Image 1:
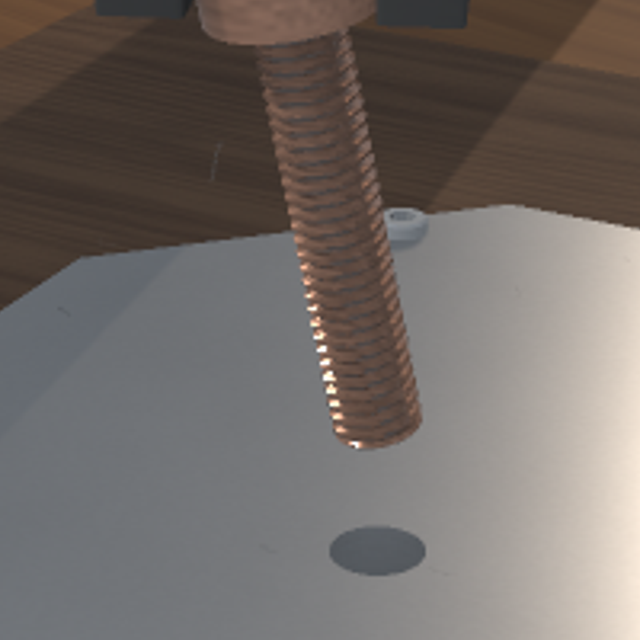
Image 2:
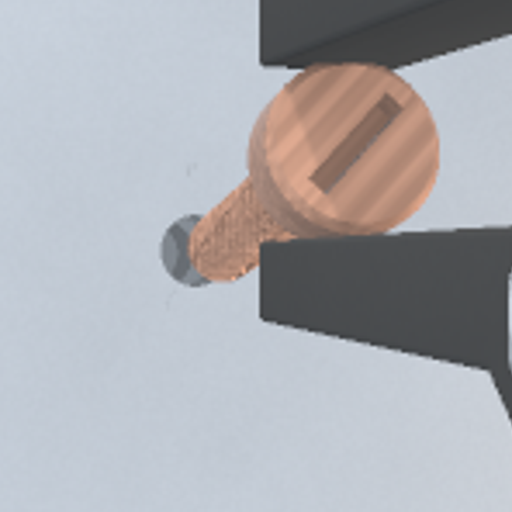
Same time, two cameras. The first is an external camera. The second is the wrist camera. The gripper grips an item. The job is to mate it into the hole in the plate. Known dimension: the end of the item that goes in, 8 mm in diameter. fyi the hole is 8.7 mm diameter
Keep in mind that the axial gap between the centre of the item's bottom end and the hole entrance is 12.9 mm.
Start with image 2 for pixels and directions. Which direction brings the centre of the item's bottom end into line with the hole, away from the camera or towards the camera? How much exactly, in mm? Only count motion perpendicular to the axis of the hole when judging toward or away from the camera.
1.0 mm away
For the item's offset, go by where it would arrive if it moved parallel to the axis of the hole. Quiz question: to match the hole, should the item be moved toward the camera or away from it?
Away from it
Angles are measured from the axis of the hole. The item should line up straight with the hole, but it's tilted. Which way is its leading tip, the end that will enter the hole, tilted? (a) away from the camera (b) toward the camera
a
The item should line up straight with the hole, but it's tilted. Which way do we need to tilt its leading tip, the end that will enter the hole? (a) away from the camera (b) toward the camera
b
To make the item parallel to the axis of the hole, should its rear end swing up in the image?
No
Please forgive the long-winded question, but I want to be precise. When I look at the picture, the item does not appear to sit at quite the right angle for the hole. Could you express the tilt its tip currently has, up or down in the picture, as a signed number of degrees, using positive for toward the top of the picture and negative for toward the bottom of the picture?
-10°
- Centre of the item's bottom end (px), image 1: (378, 427)
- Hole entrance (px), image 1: (377, 550)
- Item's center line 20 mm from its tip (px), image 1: (338, 221)
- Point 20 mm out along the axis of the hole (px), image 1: (380, 348)
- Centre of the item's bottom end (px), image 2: (220, 249)
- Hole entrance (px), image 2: (195, 250)
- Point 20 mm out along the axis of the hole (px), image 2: (249, 247)
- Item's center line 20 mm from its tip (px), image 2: (270, 210)
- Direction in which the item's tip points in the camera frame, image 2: [-0.15, 0.18, 0.97]
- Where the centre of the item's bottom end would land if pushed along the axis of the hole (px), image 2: (187, 251)
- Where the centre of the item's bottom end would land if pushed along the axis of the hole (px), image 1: (377, 556)
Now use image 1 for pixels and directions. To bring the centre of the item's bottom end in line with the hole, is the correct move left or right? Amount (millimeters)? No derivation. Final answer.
0.0 mm
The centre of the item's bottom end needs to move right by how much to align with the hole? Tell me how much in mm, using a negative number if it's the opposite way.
0.0
